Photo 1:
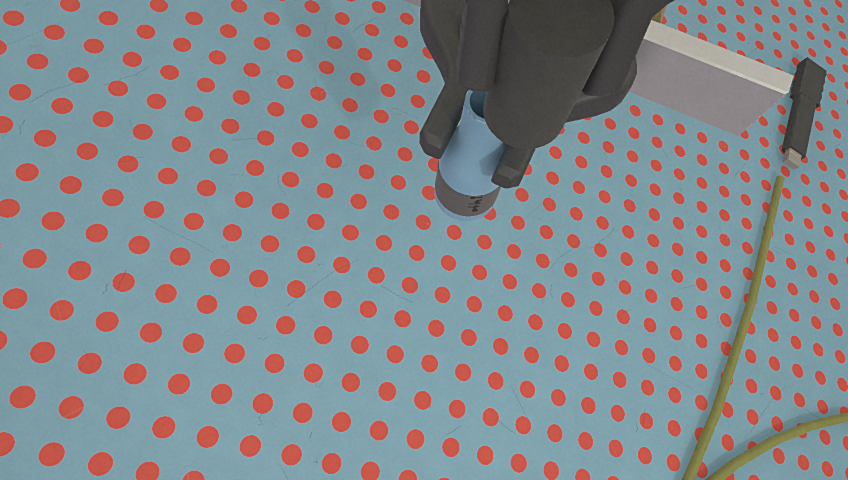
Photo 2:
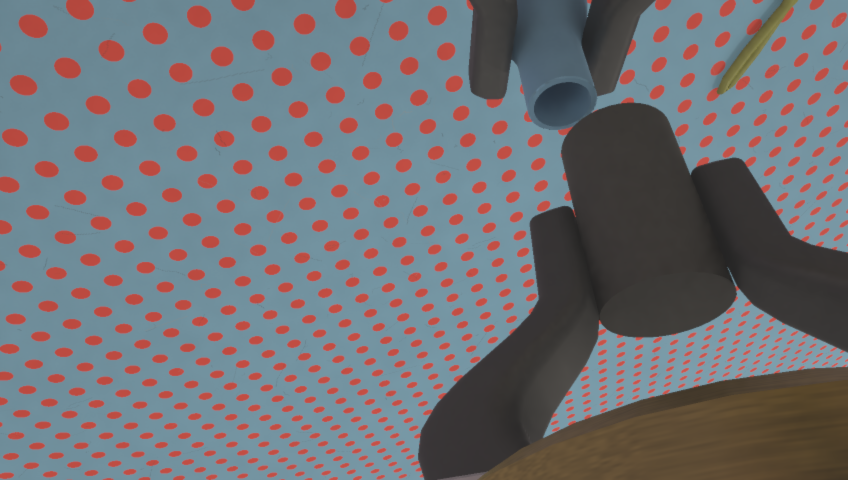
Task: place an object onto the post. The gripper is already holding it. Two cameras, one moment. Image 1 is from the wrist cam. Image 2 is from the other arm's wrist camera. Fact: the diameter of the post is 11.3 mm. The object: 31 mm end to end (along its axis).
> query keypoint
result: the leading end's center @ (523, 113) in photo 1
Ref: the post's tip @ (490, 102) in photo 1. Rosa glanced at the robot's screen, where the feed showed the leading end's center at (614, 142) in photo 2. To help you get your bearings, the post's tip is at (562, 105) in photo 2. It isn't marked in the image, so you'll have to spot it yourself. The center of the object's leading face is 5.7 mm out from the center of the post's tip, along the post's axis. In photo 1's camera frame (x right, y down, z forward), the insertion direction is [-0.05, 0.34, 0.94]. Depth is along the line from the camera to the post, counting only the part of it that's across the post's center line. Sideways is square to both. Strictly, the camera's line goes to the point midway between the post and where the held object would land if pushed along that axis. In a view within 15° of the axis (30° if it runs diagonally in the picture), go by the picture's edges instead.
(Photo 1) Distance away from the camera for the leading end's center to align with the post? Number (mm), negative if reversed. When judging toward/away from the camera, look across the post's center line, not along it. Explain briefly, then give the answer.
Photo 1: leading end at (523, 113), post at (490, 102)
Photo 2: leading end at (614, 142), post at (562, 105)
Let g be the gap along the axis, d the offset away from photo 1's camera, and s the offset to the right in photo 1
s ≈ 7.7 mm
In photo 1 it looks -0.4 mm out along the axis: 0.57 g + 0.82 d - 0.04 s = -0.4
In photo 2 it looks 8.3 mm out along the axis: 0.68 g - 0.71 d + 0.19 s = 8.3
Solving: g = 5.8 mm, d = -4.1 mm
Answer: 4.1
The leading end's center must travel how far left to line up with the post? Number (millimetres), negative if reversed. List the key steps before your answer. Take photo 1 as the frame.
Leading end at (523, 113), post at (490, 102)
Gap along the axis ≈ 5.7 mm
Pushed straight on, it lands at (518, 127)
Its miss has a component of 34.8 px right
Scale that way ≈ 4.52 px/mm
Offset = 34.8 / 4.52 = 7.7 mm
Answer: 7.7
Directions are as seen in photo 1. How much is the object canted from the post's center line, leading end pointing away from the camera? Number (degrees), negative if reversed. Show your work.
If it were straight, the object would be seen about 34° from end-on
It's seen about 33° from end-on
Its tail end leans 34 - 33 = 1° towards the camera, so its leading end points away from the camera
Answer: 1
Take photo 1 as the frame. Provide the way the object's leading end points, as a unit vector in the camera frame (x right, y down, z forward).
[-0.04, 0.33, 0.94]
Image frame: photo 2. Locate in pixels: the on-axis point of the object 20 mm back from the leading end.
(645, 242)
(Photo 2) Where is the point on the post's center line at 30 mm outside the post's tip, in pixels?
(602, 253)
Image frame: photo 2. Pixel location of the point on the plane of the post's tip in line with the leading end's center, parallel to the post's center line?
(606, 118)
